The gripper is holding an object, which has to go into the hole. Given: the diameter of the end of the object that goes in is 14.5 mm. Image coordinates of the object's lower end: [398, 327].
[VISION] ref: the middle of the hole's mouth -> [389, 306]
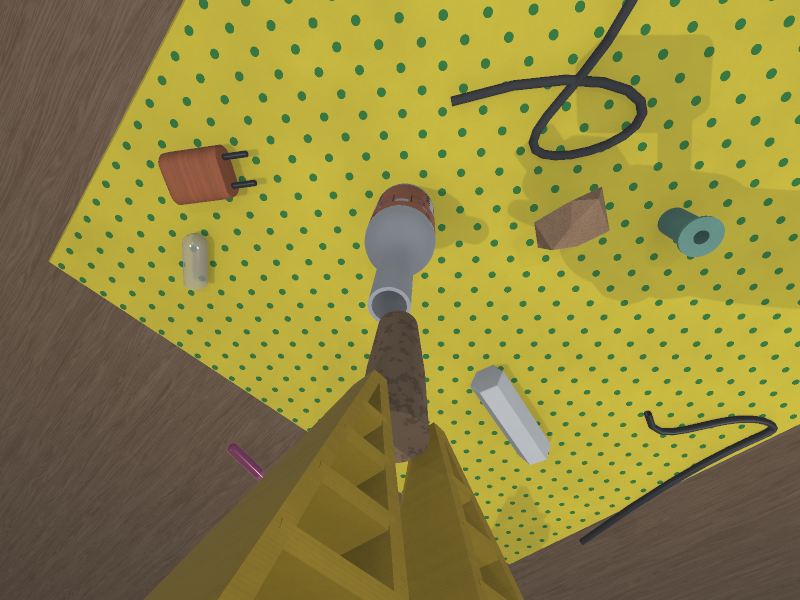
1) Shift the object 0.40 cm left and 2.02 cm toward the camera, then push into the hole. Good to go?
No. That move goes the wrong way. Shift the object 0.40 cm left and 2.02 cm away from the camera. Then slide it straight in.

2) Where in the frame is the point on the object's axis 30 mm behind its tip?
[393, 403]

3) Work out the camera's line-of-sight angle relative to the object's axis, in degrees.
35°

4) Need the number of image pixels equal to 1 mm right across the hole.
2.4

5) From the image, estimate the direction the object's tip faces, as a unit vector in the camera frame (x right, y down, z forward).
[0.03, -0.49, 0.87]

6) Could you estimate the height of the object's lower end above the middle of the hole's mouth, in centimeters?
4.61 cm

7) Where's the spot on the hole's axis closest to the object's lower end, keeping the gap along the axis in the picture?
[377, 379]

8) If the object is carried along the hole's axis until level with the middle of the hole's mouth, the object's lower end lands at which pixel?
[405, 263]

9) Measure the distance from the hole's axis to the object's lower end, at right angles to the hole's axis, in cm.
2.06 cm
